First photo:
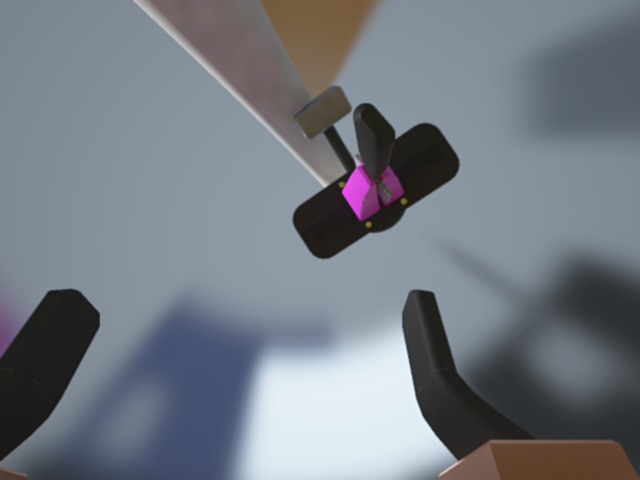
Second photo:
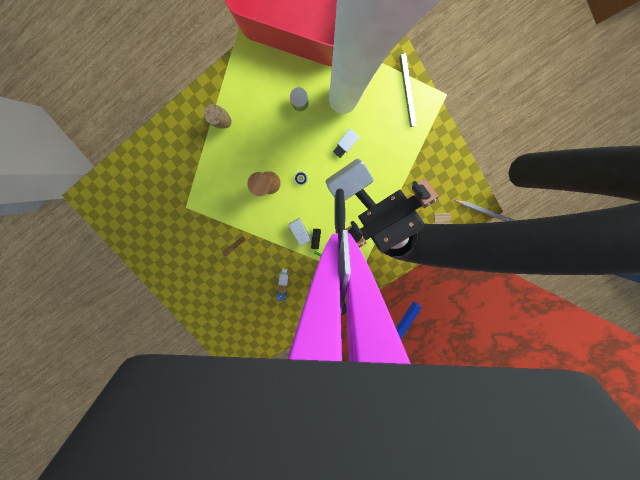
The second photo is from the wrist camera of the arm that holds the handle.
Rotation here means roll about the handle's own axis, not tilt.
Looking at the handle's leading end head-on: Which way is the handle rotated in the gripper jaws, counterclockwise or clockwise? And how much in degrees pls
counterclockwise, 7°
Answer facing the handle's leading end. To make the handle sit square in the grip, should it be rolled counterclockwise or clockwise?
clockwise
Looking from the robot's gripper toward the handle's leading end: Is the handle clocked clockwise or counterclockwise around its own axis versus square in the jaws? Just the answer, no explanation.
clockwise
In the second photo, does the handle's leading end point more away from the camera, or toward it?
away
